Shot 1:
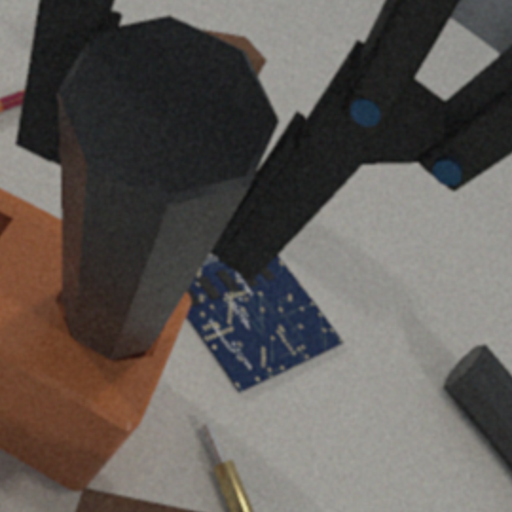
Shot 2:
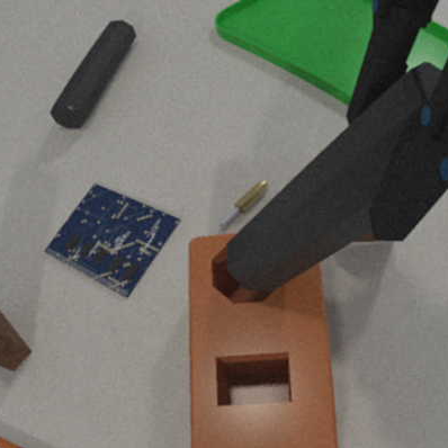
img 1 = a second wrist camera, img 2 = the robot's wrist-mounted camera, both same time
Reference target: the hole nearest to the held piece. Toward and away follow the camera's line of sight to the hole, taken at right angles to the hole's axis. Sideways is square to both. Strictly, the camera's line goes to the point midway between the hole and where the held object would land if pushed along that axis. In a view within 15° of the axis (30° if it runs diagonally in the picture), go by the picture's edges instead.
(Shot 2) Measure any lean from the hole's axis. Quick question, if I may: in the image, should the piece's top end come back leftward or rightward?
It should come back 29° leftward.
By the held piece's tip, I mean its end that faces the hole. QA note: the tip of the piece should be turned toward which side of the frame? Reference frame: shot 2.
Right
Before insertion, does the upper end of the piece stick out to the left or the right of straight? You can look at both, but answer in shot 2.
right
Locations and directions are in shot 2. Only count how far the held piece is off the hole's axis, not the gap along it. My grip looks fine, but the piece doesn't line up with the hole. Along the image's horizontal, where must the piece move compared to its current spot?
To the left of it.
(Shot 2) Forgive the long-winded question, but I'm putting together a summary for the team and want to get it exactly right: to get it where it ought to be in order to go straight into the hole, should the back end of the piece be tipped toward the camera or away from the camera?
Away
